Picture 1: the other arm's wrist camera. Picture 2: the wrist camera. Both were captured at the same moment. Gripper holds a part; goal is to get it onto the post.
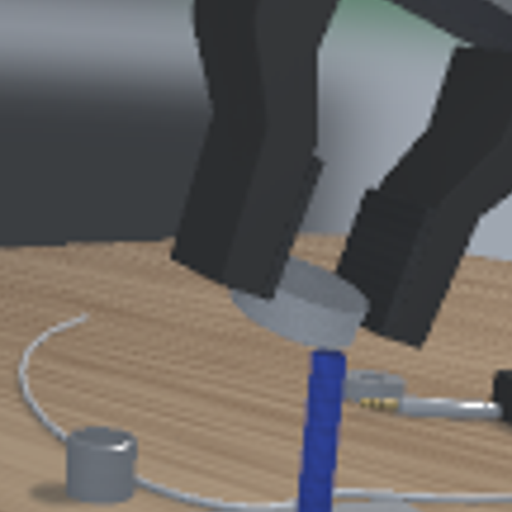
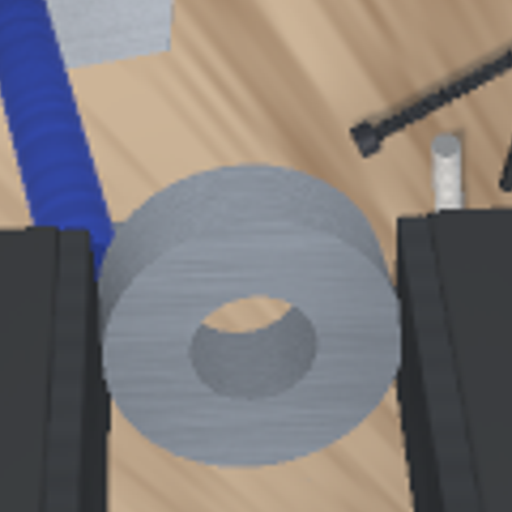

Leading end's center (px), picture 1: [291, 317]
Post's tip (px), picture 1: [329, 353]
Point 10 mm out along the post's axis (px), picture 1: [334, 302]
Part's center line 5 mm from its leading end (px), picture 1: [301, 293]
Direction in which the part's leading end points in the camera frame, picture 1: [-0.38, 0.86, 0.34]
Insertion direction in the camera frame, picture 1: [-0.10, 0.97, 0.20]
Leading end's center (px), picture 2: [241, 283]
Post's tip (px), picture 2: [84, 269]
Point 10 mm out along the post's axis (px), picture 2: [112, 371]
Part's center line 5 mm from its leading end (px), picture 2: [249, 325]
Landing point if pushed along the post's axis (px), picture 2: [213, 206]
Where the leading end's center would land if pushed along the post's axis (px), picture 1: [287, 359]
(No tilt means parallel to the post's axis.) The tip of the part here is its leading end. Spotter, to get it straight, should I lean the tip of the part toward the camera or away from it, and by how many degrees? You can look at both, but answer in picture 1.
Toward the camera, 9°
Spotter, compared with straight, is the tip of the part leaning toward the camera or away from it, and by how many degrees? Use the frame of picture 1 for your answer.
Away from the camera, 9°
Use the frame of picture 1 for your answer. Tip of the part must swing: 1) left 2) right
2
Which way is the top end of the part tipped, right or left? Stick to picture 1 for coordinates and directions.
It's tipped right.
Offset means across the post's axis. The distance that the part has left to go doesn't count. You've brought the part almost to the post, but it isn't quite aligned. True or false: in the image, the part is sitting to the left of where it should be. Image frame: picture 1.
True
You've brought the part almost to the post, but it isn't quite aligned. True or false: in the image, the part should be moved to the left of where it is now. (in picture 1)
False
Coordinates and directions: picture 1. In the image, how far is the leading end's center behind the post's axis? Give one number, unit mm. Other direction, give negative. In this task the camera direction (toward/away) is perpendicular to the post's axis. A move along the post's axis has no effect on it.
-10
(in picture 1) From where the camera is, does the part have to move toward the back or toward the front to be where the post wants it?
back
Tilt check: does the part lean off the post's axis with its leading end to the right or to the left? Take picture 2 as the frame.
Right
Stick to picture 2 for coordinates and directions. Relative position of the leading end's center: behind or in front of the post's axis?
In front
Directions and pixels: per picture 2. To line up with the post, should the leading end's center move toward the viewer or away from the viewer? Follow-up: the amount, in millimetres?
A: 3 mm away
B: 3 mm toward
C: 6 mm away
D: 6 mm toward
A
